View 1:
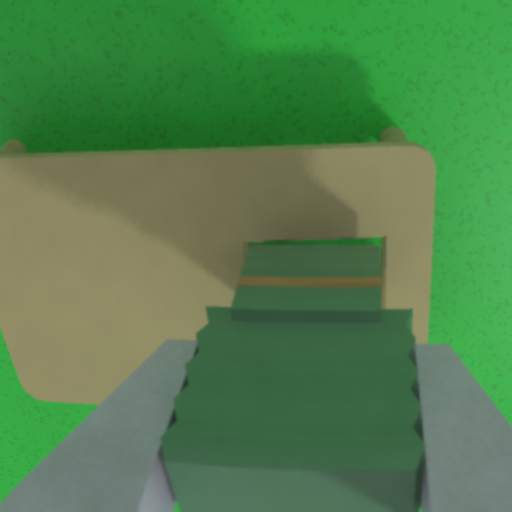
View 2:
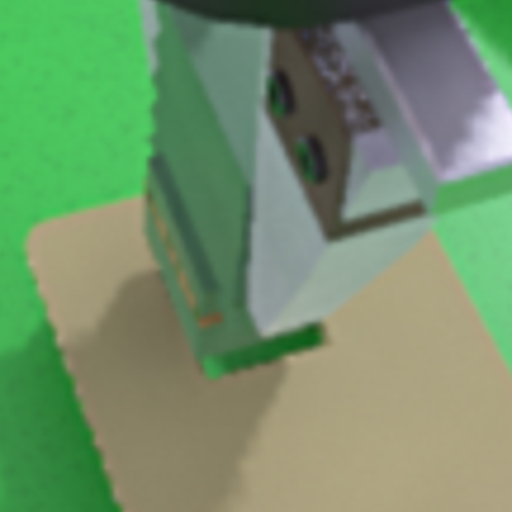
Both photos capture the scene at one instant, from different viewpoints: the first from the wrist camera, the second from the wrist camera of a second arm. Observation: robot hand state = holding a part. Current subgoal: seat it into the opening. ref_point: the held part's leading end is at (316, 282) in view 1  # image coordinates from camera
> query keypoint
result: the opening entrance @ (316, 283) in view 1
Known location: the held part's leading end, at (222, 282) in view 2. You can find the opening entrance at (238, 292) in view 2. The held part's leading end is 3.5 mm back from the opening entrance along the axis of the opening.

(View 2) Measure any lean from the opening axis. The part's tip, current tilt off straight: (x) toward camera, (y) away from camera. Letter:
y
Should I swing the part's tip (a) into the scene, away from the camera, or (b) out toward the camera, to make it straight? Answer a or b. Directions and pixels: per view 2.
b
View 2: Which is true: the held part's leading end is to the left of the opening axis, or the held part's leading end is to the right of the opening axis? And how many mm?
2 mm left
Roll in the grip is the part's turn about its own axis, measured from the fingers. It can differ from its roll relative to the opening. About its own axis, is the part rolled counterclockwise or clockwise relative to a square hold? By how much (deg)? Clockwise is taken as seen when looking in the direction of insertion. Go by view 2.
0°
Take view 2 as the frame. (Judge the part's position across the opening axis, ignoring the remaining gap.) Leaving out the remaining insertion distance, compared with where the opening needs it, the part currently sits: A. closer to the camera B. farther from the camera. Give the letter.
A
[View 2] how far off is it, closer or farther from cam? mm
closer, 1 mm
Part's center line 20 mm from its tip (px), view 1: (307, 354)
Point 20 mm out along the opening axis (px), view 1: (318, 353)
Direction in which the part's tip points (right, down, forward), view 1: [0.00, -0.35, 0.94]
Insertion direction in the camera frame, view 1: [-0.08, -0.36, 0.93]
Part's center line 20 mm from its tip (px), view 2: (232, 204)
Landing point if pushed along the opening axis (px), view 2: (221, 297)
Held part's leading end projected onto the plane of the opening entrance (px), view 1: (316, 271)
